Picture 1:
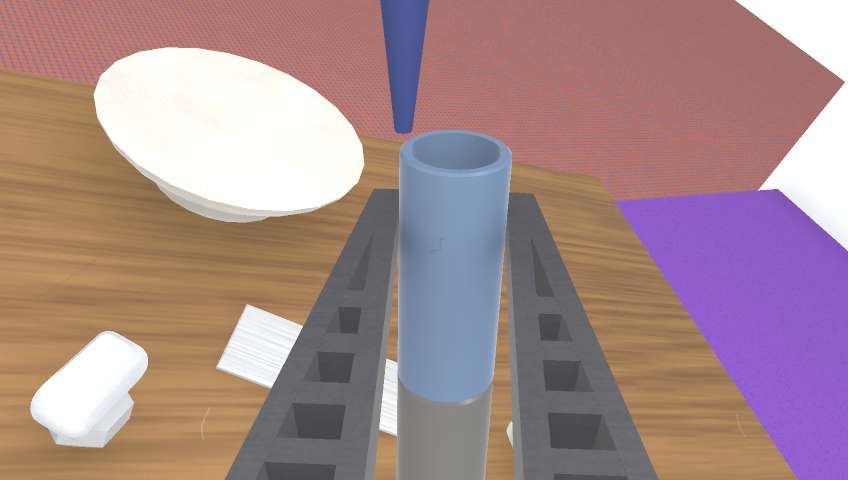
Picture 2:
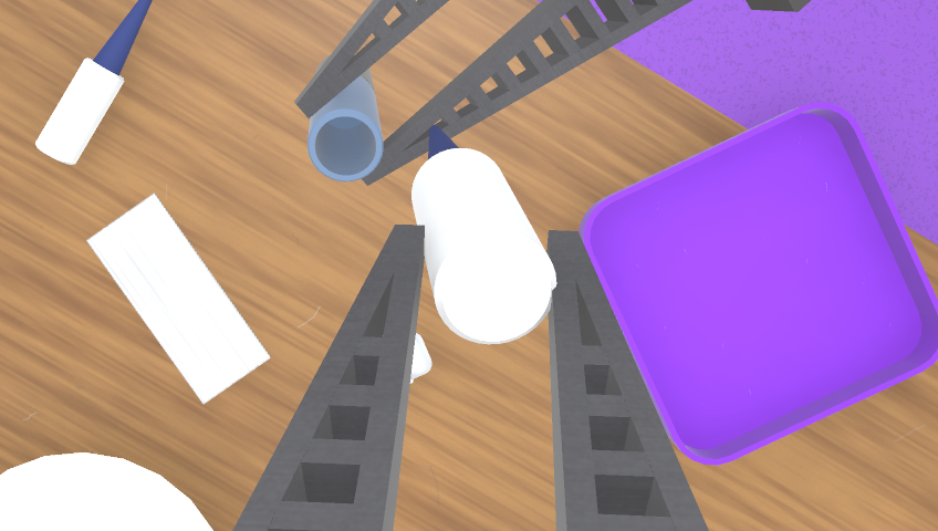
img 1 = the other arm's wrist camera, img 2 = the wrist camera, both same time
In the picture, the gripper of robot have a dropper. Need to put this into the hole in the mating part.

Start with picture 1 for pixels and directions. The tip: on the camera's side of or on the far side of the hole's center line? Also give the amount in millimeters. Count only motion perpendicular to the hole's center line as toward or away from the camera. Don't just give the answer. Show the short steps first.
Picture 1: tip at (403, 130), hole at (455, 150)
Picture 2: tip at (434, 130), hole at (345, 146)
Let g be the gap along the axis, d the offset away from picture 1's camera, and s the offset to the right in picture 1
s ≈ -7.5 mm
In picture 1 it looks 2.2 mm out along the axis: 0.92 g + 0.4 d + 0.01 s = 2.2
In picture 2 it looks 19.6 mm across the axis (right is positive): -0.77 d - 0.64 s = 19.6
Solving: g = 10.8 mm, d = -19.2 mm
=> Camera's side, 19.2 mm
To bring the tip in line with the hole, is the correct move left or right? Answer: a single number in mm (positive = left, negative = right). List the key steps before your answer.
Tip at (403, 130), hole at (455, 150)
Gap along the axis ≈ 11.0 mm
Pushed straight in, it lands at (402, 206)
Its miss has a component of 51.3 px left
Scale that way ≈ 6.88 px/mm
Offset = 51.3 / 6.88 = 7.5 mm
=> -7.5
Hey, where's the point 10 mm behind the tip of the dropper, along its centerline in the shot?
(404, 53)
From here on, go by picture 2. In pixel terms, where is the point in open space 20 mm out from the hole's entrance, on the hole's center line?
(346, 172)
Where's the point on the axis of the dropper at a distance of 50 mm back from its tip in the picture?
(463, 206)
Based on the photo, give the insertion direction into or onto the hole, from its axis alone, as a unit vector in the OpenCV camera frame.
[-0.14, -0.39, 0.91]
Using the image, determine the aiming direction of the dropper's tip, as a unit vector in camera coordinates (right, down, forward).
[-0.14, -0.39, 0.91]
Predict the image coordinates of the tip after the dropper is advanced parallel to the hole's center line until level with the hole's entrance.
(429, 117)
